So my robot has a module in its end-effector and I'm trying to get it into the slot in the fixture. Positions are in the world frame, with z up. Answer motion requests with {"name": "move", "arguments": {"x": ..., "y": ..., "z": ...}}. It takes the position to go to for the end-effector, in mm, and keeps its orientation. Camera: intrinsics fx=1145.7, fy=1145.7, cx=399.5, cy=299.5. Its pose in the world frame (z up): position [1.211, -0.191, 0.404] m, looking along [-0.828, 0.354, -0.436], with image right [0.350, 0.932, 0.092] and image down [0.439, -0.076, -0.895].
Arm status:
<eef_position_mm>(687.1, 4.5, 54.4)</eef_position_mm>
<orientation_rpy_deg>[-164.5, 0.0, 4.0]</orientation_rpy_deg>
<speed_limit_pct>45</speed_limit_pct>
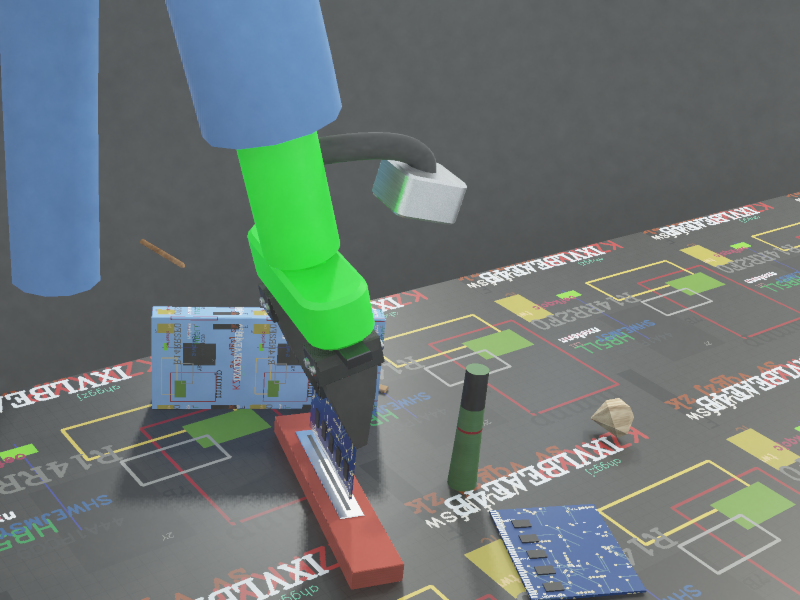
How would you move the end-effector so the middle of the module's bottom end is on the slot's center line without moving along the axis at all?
{"name": "move", "arguments": {"x": 687.0, "y": 4.0, "z": 54.4}}
